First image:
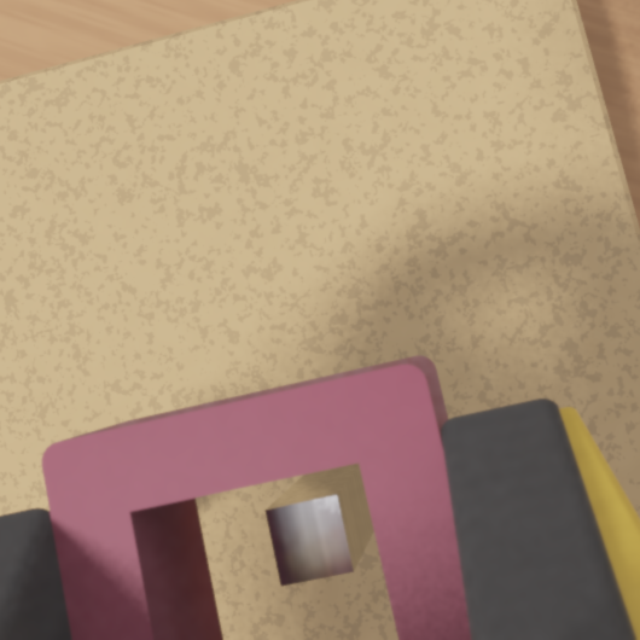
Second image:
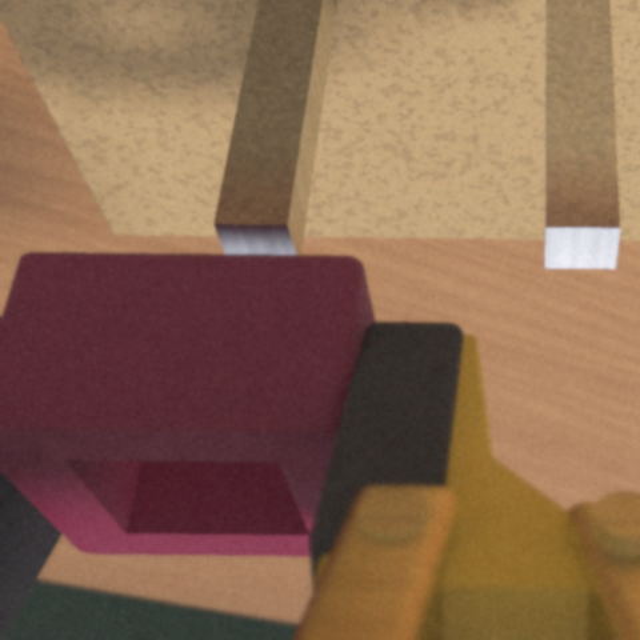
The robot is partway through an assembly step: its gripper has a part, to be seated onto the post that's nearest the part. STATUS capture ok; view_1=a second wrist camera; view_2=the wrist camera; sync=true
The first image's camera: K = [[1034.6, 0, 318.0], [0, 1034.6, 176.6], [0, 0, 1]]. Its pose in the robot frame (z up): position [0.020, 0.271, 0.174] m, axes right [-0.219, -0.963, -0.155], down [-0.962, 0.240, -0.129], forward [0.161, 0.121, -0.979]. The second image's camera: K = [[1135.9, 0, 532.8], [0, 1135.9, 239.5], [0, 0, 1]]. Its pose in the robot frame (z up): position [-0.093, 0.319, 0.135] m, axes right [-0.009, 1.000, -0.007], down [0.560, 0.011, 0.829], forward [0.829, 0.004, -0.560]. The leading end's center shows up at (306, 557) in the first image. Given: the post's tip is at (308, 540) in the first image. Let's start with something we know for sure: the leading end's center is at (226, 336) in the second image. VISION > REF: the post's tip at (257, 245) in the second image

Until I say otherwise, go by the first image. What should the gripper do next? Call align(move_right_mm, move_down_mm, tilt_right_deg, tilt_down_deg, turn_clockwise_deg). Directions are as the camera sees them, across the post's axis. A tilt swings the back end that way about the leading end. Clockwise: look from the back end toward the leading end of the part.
align(-1.5, 0.7, 0, 0, 0)
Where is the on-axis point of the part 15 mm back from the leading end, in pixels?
(272, 605)
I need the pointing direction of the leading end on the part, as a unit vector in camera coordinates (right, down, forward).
[0.16, 0.13, 0.98]
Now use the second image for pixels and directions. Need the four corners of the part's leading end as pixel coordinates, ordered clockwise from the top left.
(15, 249), (362, 253), (394, 405), (117, 402)
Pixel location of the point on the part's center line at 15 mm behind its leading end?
(199, 485)
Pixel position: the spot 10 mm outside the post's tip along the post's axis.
(242, 332)
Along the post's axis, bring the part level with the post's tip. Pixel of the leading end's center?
(242, 247)
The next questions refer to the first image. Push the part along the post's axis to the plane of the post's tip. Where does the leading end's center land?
(324, 533)
